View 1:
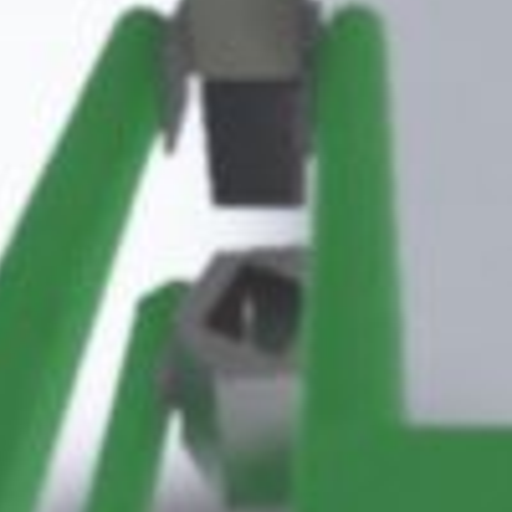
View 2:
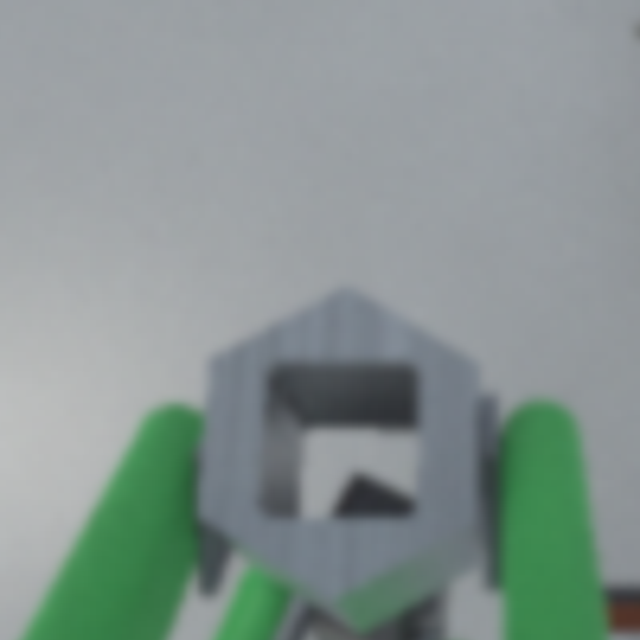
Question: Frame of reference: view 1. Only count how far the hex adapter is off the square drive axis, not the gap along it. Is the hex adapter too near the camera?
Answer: Yes
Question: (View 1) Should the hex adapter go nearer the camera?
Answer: No
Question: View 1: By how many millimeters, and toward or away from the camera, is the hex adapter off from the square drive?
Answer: 2 mm toward the camera.
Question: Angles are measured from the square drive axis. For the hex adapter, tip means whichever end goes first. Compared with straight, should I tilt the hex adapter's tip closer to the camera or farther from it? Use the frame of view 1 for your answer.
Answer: Closer to the camera.
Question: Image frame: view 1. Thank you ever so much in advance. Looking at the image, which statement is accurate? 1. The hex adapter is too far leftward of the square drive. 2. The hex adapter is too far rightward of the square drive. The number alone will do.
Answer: 1
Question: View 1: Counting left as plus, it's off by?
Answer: 1 mm
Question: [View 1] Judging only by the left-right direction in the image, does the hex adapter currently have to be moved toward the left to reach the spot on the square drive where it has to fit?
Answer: No
